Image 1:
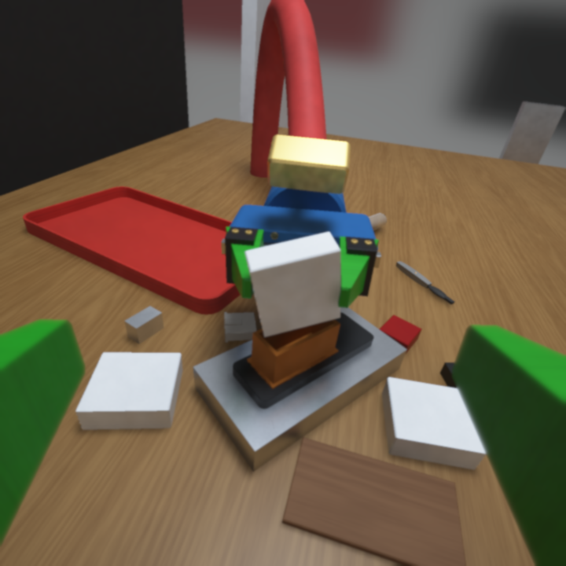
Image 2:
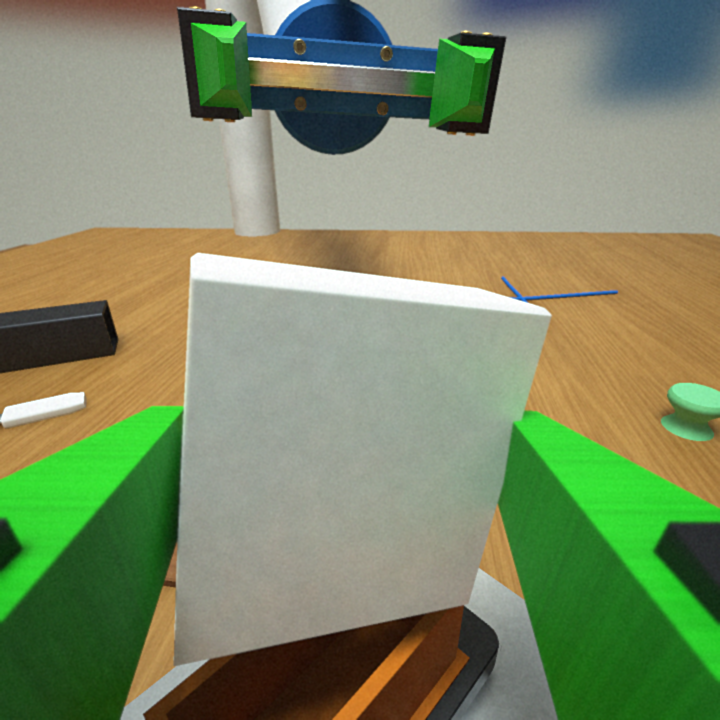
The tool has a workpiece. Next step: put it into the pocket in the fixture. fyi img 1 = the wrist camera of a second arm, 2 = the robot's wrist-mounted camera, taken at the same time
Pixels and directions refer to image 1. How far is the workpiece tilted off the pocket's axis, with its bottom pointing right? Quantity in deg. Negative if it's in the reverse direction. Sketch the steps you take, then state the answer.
Bottom at [299, 317]
30 mm back along its center line: [294, 279]
If it were straight, that would be at [305, 273]
The difference has a component of 9.6 px left
At about 1.9 px/mm, that's 9.6 / 1.9 = 5.1 mm
Its upper end leans asin(5.1 / 30) = 10° that way, so its bottom points right
Answer: 10

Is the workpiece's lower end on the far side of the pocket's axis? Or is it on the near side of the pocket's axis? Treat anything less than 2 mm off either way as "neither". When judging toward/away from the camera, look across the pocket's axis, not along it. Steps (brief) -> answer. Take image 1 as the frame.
Image 1: bottom at [299, 317], pocket at [298, 328]
Image 2: bottom at [324, 589], pocket at [323, 643]
Let g be the gap along the axis, d the offset away from image 1's camera, and s the offset to the right in image 1
s ≈ -0.4 mm
In image 1 it looks 6.0 mm out along the axis: 0.76 g + 0.65 d = 6.0
In image 2 it looks 7.2 mm out along the axis: 0.5 g - 0.85 d + 0.16 s = 7.2
Solving: g = 10.1 mm, d = -2.6 mm
Answer: Near side

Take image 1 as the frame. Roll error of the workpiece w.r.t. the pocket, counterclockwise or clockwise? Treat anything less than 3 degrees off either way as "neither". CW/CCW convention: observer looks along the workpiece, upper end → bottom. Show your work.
Across its bottom, its midline runs from [263, 326] to [334, 308]
Matched to the pocket, that would run from [269, 337] to [325, 298]
So it's rolled about 25° clockwise
Answer: Clockwise

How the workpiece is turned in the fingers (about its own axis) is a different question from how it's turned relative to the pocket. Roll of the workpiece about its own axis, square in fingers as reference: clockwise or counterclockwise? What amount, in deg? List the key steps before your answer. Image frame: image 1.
Across its bottom, its midline runs from [263, 326] to [334, 308]
Square in the fingers, that would run from [262, 317] to [336, 317]
So it's rolled about 19° counterclockwise
Answer: Counterclockwise, 19 degrees

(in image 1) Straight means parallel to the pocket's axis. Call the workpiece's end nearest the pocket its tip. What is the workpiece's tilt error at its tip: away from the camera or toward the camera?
The tip is off by 11° away from the camera.

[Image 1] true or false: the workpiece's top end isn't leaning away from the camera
true

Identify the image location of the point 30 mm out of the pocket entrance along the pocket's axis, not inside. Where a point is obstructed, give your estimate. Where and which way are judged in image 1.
[304, 287]

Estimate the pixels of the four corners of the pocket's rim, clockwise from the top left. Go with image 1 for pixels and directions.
[258, 333], [315, 307], [335, 322], [277, 351]

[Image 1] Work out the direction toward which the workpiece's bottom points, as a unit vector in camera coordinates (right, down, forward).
[0.10, 0.72, 0.68]

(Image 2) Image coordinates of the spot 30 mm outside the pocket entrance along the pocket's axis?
[312, 511]

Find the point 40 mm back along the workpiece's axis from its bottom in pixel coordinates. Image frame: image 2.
[364, 352]

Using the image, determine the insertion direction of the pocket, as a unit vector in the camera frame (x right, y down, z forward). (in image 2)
[0.01, 0.89, 0.46]

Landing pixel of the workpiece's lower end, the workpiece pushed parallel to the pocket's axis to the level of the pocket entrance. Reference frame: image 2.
[327, 628]

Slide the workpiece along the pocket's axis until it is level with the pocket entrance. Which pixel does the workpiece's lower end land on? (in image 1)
[297, 330]

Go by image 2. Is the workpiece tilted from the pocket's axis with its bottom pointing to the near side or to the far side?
Near side

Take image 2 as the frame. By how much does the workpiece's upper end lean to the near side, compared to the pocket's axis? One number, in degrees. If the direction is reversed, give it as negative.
-9

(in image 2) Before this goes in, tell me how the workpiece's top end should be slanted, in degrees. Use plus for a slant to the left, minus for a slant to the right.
+11°

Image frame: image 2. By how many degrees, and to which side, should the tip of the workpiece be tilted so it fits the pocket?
11° to the right
